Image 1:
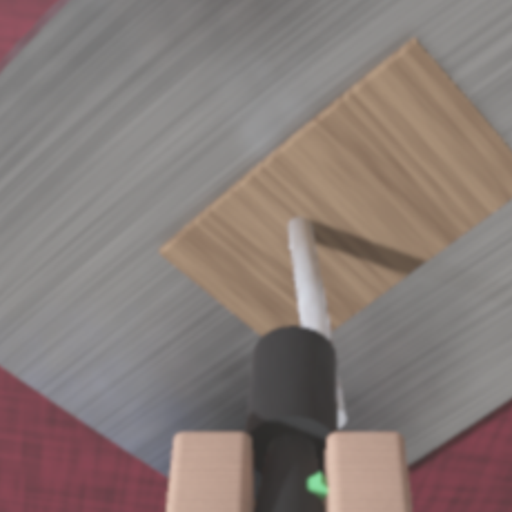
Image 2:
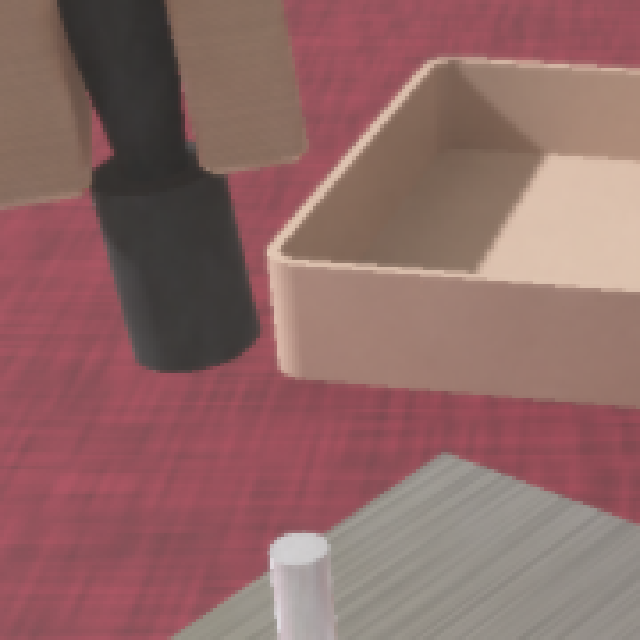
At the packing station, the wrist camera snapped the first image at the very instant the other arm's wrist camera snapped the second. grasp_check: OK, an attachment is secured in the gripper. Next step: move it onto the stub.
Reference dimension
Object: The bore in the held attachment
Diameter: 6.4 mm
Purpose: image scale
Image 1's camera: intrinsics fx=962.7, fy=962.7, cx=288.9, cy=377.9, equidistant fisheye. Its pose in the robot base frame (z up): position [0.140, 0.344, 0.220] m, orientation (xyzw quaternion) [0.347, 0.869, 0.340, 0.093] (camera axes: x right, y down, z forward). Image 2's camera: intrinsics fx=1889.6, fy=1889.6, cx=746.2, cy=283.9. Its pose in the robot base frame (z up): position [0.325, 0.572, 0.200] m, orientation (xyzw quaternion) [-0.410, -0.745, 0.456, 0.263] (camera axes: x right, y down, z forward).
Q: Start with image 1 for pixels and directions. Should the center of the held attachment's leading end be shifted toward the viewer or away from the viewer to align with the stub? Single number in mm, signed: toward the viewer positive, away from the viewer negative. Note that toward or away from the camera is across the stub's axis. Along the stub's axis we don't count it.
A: -26.4

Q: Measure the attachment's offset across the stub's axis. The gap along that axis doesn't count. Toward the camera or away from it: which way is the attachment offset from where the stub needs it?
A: Toward
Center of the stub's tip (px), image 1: x=330, y=420
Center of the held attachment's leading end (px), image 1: x=294, y=357
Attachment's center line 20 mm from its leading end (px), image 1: x=291, y=444
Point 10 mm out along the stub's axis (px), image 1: x=336, y=457
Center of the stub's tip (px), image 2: x=298, y=548
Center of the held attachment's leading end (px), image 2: x=198, y=342
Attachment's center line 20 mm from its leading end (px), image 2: x=157, y=178
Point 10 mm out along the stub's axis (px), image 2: x=290, y=465
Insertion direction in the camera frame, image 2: [-0.02, 0.89, 0.45]
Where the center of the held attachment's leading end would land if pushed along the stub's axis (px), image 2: x=209, y=433
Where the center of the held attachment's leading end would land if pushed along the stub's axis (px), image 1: x=289, y=314
